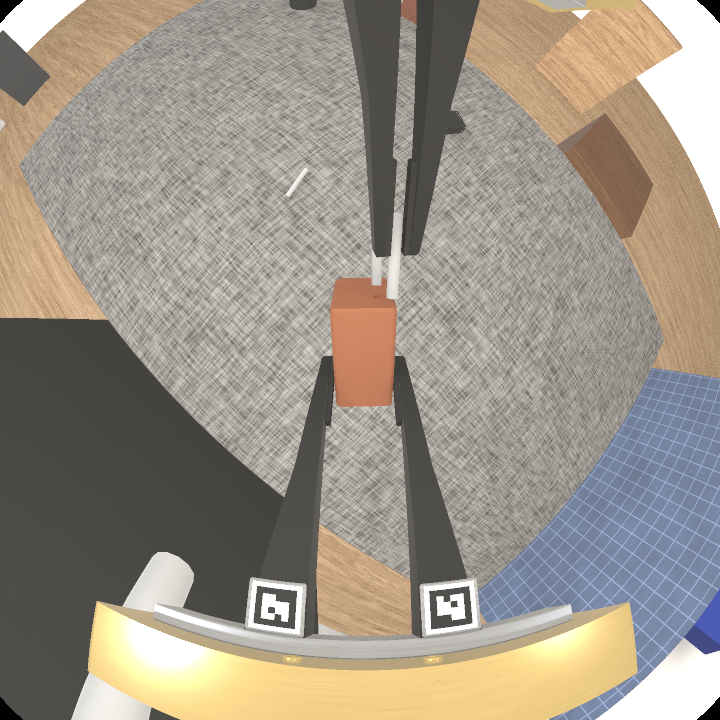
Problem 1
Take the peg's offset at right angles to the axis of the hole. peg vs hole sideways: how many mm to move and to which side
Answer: 5.3 mm, left
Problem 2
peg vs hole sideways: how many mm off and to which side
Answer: 5.3 mm, right
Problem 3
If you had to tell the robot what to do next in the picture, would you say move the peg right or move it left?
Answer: I'd say move it left.
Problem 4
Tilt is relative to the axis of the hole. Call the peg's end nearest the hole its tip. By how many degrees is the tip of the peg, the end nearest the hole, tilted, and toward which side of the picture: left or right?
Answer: 2° to the left
